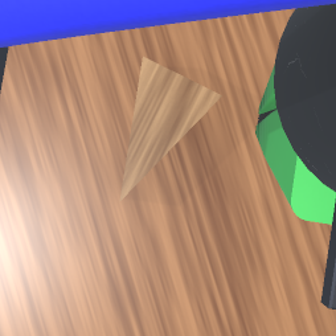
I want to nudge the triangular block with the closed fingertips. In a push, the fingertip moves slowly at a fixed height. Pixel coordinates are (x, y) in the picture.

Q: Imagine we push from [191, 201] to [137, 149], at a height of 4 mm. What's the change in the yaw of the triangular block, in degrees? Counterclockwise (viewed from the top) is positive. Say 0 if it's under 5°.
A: -38
